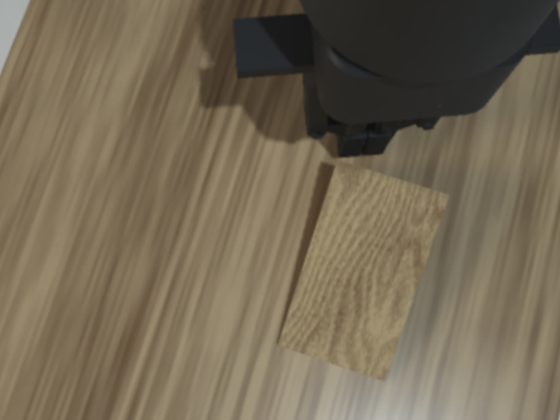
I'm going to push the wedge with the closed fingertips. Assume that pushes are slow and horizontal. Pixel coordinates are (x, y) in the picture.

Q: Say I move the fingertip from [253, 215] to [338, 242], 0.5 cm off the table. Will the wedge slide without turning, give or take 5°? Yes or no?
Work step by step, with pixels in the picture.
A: In the picture, it goes mostly right.
The center of mass is at [367, 250].
The push's line passes through the center of mass.
Pushing right, through the center of mass, slides it with almost no turn.
Answer: Yes
